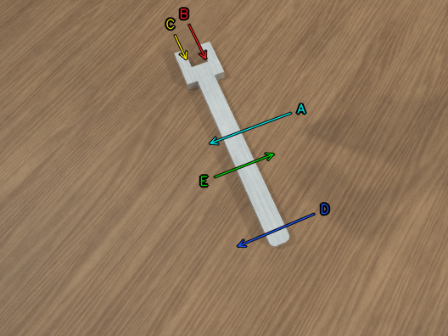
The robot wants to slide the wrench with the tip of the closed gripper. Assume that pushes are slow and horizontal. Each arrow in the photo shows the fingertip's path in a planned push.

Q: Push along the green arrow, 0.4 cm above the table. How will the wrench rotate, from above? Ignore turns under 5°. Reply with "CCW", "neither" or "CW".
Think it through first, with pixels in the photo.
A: The push goes from (214, 176) to (273, 154).
In the photo, it goes mostly right.
The center of mass is at (227, 126).
The push's line passes below the center of mass.
Pushing right, below the center of mass, turns it counterclockwise.
Answer: CCW
